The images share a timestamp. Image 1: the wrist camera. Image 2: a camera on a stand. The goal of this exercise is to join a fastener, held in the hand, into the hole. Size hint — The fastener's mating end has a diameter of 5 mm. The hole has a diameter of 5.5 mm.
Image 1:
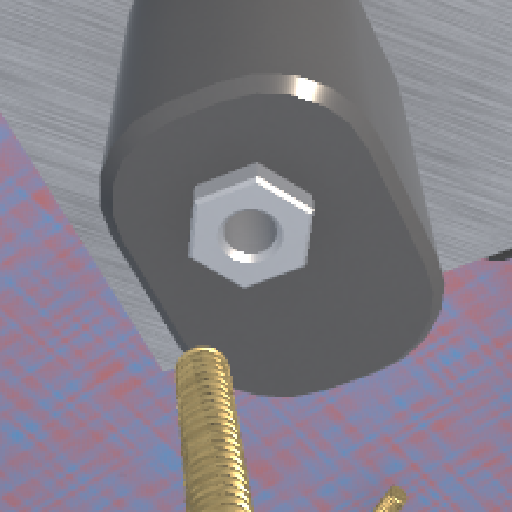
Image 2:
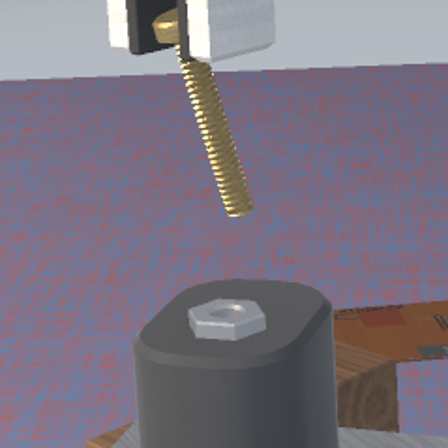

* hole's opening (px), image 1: (250, 236)
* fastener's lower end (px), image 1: (201, 369)
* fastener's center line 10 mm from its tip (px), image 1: (210, 435)
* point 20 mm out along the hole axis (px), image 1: (252, 379)
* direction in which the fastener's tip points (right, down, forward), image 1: [-0.10, -0.19, 0.98]
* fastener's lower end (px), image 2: (240, 211)
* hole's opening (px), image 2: (226, 310)
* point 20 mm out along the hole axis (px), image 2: (219, 199)
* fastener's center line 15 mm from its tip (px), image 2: (215, 131)
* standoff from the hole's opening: 18.5 mm
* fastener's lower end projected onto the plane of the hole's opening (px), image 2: (246, 315)
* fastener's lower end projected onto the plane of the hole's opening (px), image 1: (206, 238)

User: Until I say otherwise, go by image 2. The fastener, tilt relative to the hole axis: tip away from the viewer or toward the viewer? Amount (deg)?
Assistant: 5.7° away

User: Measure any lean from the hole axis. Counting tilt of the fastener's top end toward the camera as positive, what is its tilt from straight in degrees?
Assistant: 5.7°

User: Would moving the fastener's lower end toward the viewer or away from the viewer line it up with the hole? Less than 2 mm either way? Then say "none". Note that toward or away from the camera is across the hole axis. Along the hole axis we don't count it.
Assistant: away

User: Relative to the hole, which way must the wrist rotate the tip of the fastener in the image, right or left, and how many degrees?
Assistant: Left, 13.1 degrees

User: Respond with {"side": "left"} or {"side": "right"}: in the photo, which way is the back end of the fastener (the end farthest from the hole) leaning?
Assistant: {"side": "left"}
